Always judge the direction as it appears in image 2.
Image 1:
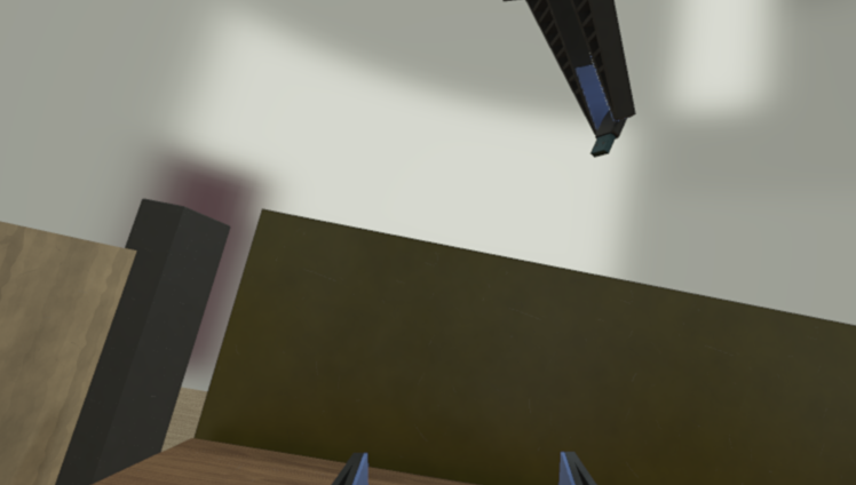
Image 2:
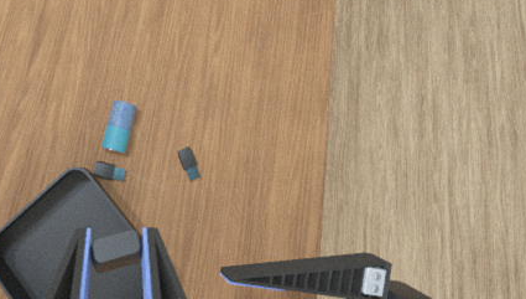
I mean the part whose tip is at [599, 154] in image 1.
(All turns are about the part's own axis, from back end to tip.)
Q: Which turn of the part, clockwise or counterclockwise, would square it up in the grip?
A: clockwise
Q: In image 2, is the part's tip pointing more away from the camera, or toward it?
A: away
